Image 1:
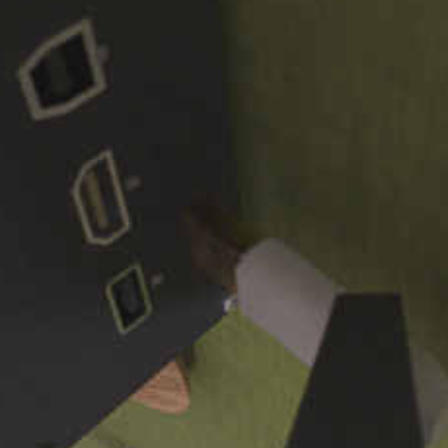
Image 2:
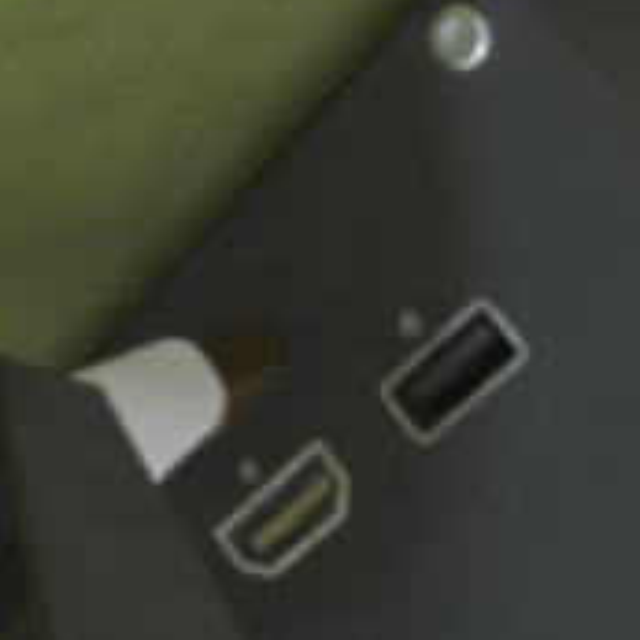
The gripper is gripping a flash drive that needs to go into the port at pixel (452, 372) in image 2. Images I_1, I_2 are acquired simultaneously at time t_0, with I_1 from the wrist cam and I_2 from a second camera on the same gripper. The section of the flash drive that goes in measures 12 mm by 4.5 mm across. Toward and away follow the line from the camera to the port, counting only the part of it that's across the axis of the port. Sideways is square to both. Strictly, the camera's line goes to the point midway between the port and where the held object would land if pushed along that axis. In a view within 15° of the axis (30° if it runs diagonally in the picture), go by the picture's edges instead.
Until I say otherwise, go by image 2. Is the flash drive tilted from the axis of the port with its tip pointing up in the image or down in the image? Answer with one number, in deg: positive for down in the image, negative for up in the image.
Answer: -1
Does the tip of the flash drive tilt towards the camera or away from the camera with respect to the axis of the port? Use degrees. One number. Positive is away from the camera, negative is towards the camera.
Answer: 1
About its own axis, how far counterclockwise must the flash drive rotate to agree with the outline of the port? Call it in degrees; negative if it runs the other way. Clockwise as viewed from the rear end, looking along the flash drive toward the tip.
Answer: 0
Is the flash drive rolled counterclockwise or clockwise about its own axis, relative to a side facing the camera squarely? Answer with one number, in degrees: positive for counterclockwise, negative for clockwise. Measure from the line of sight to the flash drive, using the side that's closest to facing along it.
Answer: 17
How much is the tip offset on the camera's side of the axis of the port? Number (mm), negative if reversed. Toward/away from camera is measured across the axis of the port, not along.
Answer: -15
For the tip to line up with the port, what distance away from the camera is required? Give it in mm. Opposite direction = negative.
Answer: -15
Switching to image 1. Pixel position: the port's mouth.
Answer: (129, 299)
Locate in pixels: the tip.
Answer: (199, 228)
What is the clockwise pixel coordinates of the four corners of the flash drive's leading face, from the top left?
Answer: (182, 211), (206, 193), (214, 244), (192, 262)
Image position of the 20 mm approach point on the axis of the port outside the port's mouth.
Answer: (220, 374)
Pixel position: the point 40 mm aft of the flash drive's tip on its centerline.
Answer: (407, 391)
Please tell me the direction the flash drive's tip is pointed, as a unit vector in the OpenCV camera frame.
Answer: [-0.77, -0.54, 0.35]
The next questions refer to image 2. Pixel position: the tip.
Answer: (243, 376)
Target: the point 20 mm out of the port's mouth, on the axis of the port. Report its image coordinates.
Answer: (322, 436)
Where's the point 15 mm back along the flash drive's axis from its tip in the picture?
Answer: (138, 421)
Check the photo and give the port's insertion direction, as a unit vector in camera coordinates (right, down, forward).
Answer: [0.65, -0.18, 0.74]
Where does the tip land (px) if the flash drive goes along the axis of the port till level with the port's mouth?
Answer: (282, 359)
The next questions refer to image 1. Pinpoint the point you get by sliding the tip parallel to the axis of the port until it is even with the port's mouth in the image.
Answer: (170, 207)
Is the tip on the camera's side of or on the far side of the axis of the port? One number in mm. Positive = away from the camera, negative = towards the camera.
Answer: -8
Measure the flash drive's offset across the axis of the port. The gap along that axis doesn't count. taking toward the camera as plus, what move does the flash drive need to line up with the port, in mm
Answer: -8 mm
